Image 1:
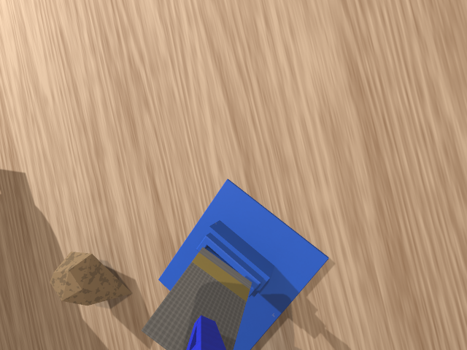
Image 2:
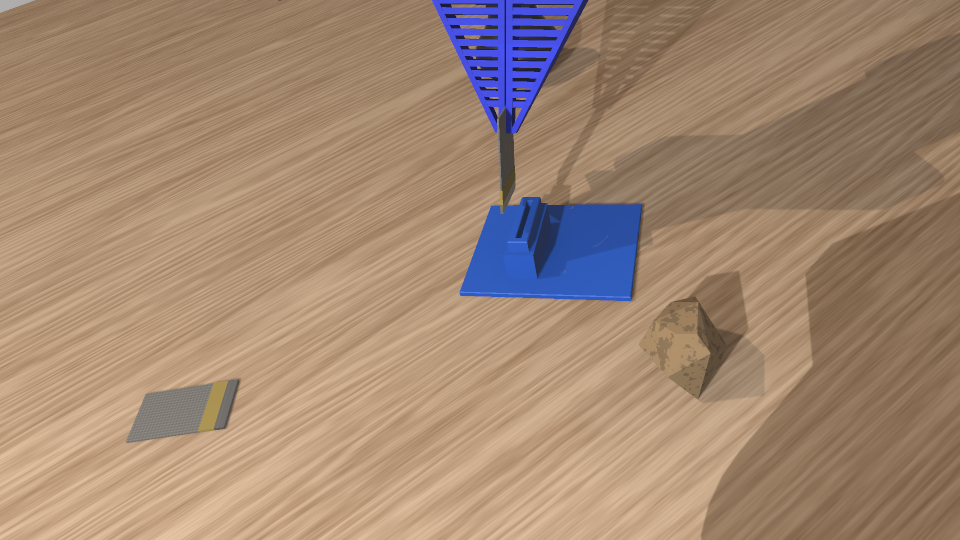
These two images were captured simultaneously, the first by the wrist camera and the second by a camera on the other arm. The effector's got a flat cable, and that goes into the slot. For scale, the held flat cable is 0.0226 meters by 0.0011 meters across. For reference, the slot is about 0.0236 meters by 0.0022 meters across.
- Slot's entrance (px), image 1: (226, 266)
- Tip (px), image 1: (226, 265)
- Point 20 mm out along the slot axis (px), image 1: (206, 289)
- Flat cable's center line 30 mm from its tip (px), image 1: (195, 330)
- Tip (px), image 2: (508, 200)
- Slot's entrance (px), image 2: (524, 218)
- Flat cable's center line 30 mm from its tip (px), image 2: (505, 128)
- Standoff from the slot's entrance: 9.0 mm
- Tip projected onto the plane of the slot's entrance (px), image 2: (511, 218)
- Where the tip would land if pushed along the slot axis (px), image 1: (234, 257)
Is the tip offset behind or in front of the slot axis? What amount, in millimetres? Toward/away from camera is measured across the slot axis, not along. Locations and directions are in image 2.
Behind, 1.7 mm
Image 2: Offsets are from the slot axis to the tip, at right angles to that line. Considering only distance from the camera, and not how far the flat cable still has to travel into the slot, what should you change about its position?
Move it closer to the camera
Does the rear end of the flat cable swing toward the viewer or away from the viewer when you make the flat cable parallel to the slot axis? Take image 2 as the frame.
Toward
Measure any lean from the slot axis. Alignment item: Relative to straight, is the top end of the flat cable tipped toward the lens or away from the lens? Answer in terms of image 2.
The top end is tipped 7° away from the lens.
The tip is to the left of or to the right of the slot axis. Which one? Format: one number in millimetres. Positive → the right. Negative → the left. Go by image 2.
-4.9
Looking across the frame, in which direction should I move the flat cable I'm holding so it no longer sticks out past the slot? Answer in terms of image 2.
To the right.
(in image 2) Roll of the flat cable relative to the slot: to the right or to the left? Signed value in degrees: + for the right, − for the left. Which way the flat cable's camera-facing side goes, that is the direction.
0
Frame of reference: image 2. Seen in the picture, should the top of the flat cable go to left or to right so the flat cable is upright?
left
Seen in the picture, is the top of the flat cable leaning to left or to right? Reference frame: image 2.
right
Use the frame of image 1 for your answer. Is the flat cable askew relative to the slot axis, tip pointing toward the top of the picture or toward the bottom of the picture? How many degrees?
Up, 10°
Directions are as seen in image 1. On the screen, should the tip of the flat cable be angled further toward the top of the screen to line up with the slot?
No
